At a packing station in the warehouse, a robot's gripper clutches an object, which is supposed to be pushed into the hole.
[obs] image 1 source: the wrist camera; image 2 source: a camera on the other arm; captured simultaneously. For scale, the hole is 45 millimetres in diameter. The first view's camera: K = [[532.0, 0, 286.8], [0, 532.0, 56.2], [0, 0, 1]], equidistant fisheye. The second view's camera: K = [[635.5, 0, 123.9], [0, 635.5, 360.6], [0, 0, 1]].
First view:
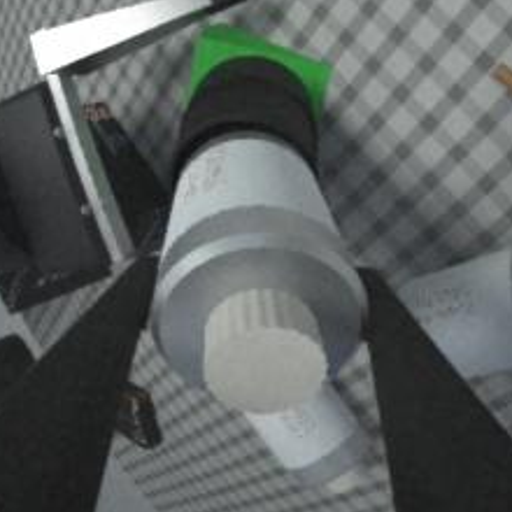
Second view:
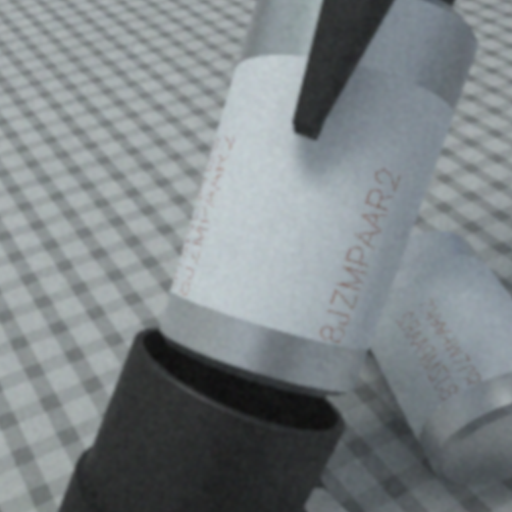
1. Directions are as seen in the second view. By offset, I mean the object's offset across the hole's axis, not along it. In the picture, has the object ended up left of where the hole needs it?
No
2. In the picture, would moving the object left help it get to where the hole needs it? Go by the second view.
Yes
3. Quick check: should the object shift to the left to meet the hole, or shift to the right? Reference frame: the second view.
It should shift to the left.
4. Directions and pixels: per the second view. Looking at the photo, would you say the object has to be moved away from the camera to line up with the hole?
No
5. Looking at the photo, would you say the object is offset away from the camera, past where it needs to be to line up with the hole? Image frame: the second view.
Yes
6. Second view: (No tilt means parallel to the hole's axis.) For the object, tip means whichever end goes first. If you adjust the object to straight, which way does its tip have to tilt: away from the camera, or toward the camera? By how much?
Away from the camera, 6 degrees
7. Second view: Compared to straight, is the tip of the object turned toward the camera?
Yes
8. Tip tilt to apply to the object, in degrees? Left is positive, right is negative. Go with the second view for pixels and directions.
+6°
